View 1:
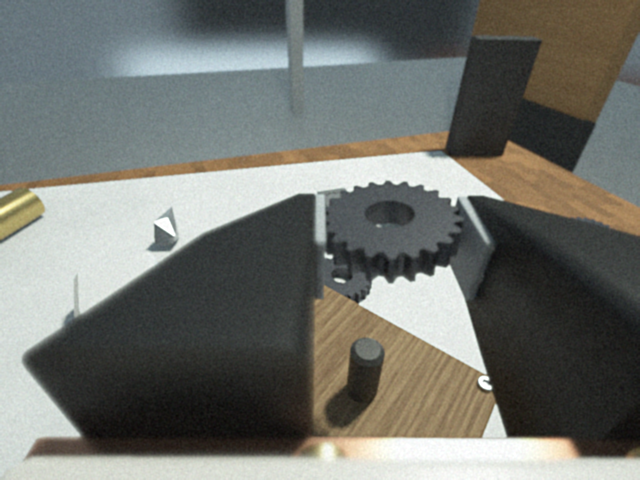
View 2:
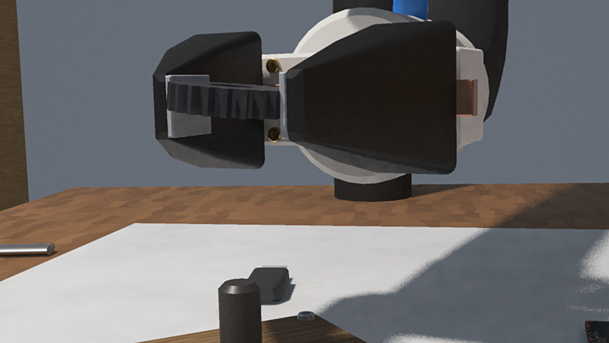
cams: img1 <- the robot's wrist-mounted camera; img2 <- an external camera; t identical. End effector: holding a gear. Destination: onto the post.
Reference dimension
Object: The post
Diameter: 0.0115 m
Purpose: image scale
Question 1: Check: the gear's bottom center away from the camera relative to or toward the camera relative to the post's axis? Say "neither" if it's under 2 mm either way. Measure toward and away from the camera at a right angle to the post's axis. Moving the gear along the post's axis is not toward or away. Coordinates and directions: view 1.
neither

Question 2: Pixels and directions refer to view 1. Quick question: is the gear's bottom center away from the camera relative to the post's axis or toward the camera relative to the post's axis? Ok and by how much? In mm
0 mm

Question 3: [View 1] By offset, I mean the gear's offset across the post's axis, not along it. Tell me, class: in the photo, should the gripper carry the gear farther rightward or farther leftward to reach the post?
It should carry it farther leftward.

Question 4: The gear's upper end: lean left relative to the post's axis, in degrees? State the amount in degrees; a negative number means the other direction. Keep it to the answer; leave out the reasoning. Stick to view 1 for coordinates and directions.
6

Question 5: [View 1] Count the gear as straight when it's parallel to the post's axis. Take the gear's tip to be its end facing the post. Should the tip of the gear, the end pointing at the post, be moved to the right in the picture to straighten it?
No

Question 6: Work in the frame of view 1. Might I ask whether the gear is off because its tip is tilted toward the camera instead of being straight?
No
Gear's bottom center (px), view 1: [388, 237]
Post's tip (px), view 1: [367, 348]
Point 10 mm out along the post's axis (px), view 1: [371, 328]
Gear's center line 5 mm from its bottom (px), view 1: [389, 220]
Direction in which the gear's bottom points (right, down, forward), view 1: [0.09, 0.79, 0.61]
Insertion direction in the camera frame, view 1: [-0.02, 0.80, 0.60]
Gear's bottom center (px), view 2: [230, 112]
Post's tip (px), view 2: [239, 282]
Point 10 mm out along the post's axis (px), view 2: [237, 245]
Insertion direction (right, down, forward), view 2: [0.02, 0.99, 0.11]
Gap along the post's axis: 45 mm
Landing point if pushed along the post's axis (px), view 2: [236, 281]
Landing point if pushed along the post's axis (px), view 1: [370, 348]
